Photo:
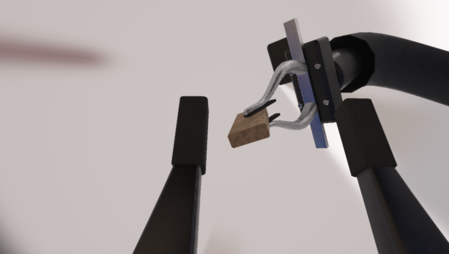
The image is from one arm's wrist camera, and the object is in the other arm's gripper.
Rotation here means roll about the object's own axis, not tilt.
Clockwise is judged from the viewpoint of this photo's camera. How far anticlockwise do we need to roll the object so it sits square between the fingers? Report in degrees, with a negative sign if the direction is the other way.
-3
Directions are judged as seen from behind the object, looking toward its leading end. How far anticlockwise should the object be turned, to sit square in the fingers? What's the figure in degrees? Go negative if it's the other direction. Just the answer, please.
3
